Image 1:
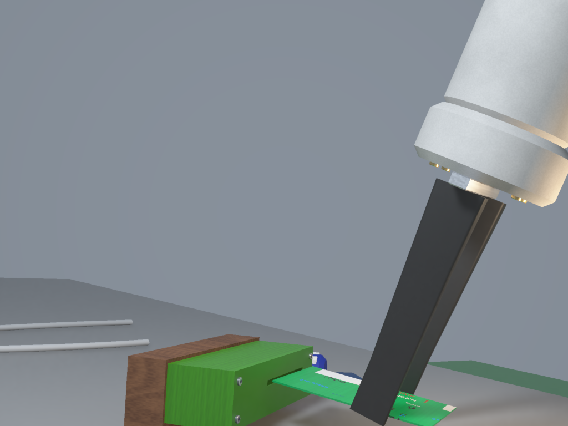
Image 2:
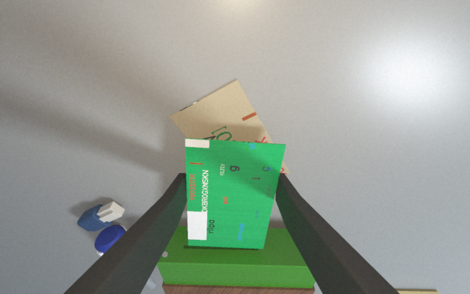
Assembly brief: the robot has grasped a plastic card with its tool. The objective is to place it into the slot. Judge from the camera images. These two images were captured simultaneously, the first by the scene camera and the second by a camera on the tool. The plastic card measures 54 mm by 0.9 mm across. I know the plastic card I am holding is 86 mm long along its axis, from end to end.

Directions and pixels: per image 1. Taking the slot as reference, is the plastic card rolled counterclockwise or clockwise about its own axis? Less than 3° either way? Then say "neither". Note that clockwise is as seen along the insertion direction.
neither

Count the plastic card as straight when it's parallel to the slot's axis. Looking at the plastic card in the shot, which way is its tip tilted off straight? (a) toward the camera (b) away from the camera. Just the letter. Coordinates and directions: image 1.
b

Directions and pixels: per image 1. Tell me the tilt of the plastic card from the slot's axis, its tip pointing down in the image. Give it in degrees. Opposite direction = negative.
-9.0

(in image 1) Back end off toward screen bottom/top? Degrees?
Toward screen bottom, 9.0°

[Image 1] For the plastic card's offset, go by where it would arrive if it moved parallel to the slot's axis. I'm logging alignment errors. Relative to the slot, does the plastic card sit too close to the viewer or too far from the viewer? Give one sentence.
It sits too close to the viewer.

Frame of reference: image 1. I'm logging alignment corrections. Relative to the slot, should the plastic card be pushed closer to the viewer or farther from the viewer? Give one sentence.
It should be pushed farther from the viewer.

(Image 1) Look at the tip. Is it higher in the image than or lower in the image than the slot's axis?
higher

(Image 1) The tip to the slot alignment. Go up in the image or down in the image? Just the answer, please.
down
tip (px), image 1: (293, 373)
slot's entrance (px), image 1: (286, 376)
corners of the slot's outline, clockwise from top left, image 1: (267, 380), (302, 367), (302, 371), (267, 385)
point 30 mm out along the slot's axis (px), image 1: (337, 382)
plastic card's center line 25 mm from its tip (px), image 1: (334, 385)
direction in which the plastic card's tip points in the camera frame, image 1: [-0.89, -0.18, 0.42]
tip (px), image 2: (226, 246)
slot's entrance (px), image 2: (220, 247)
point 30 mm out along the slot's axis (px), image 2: (219, 223)
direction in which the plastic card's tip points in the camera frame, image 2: [-0.07, 0.87, 0.49]
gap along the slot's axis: 5.5 mm
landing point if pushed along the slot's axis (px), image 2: (226, 250)
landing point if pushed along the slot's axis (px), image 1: (283, 372)

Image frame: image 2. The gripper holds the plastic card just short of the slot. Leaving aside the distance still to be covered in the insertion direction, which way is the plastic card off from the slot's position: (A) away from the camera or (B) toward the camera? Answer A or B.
B

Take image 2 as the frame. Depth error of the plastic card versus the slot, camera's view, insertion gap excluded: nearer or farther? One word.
nearer
